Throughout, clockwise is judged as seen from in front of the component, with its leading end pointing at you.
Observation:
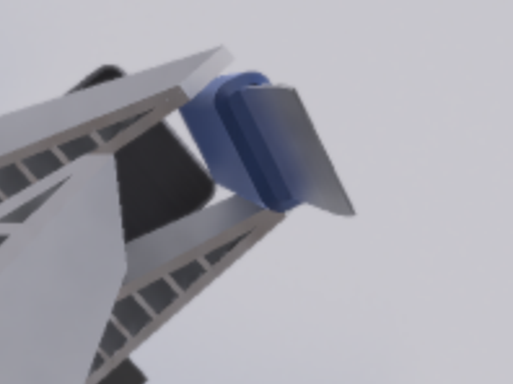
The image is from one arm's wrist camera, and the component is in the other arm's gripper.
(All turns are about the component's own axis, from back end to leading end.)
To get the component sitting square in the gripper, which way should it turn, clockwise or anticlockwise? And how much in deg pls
Anticlockwise, 13°
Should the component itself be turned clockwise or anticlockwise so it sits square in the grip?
Anticlockwise
